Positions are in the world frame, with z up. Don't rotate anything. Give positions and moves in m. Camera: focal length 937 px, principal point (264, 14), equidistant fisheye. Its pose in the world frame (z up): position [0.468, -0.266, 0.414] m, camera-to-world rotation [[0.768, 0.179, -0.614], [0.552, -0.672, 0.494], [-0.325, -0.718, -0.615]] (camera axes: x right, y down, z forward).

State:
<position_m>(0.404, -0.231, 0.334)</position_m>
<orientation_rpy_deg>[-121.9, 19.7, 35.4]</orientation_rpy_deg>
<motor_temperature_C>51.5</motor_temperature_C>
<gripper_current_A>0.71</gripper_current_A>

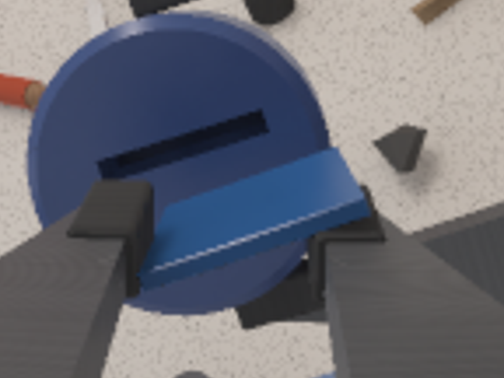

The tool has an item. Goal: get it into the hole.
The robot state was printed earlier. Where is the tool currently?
(0.404, -0.231, 0.334)
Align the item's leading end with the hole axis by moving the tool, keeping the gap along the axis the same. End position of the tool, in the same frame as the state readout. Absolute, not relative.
(0.395, -0.235, 0.339)
